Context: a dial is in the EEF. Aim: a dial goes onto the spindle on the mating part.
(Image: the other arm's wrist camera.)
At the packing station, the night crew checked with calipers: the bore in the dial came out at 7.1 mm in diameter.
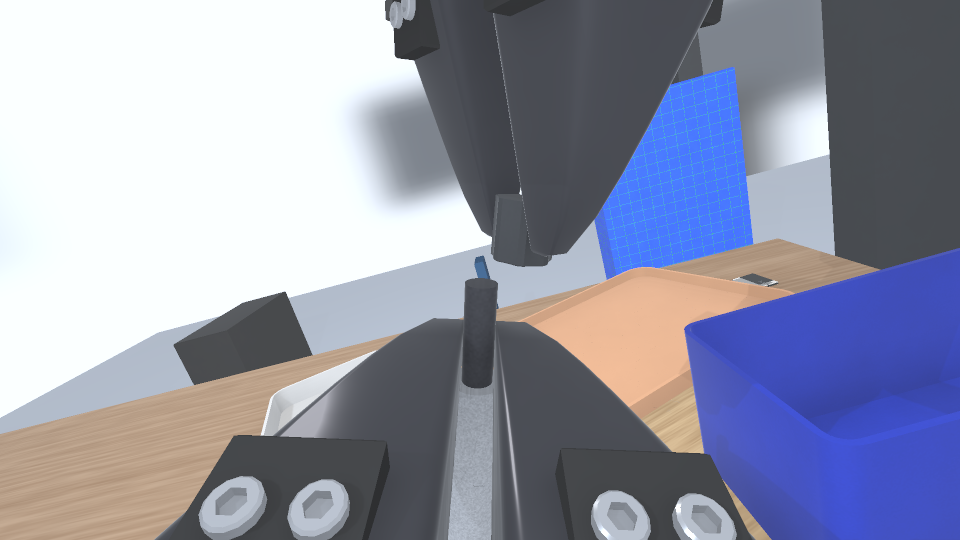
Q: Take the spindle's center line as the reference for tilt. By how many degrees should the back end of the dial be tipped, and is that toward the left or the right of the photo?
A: 2°, toward the left.
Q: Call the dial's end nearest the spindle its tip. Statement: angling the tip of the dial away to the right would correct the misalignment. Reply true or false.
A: true
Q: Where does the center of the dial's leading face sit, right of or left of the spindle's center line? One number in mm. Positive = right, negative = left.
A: 8
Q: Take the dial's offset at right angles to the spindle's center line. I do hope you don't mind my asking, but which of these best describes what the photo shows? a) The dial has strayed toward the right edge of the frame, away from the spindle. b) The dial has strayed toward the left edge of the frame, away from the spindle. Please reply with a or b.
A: a
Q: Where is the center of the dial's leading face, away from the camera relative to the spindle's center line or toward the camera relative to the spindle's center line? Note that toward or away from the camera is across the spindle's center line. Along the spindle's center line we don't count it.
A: away
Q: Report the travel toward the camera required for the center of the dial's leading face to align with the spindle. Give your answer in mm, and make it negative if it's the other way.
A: 18
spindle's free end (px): (481, 283)
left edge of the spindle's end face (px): (465, 282)
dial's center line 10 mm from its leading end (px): (525, 218)
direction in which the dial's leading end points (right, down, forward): [-0.08, 0.96, 0.28]
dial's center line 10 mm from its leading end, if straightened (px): (523, 217)
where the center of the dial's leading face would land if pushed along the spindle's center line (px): (520, 262)
